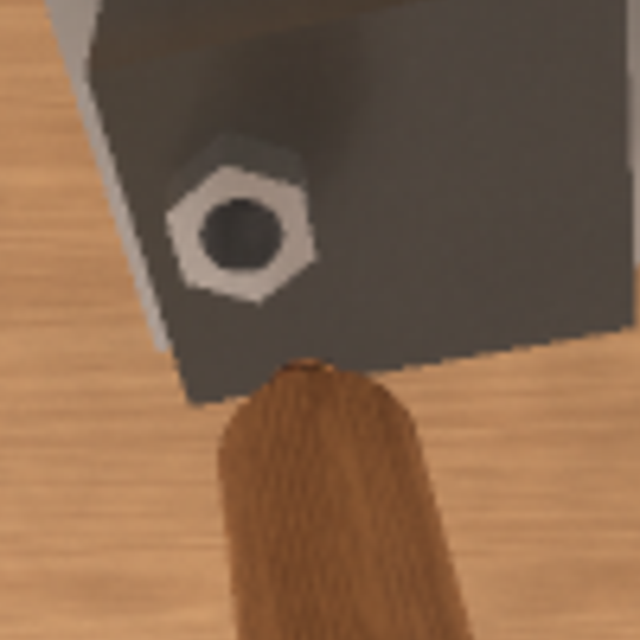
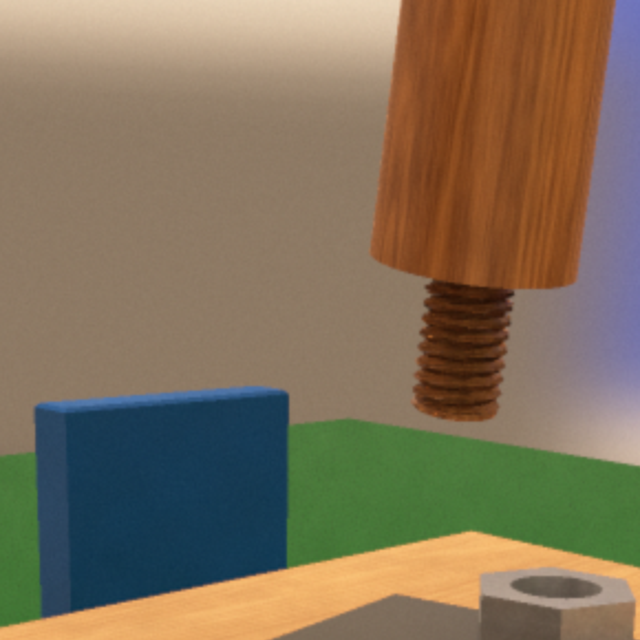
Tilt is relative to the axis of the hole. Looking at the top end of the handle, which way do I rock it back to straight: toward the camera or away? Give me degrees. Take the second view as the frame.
Away from the camera, 9°
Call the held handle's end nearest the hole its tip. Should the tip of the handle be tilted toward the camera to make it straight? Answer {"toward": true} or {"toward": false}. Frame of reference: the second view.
{"toward": true}
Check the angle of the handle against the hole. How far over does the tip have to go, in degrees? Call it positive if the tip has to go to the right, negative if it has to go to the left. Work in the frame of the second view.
+5°
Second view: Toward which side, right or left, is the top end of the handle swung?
right
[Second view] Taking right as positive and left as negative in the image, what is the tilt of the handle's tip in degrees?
-5°
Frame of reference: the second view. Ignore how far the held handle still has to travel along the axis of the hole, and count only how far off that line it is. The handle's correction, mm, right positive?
12 mm
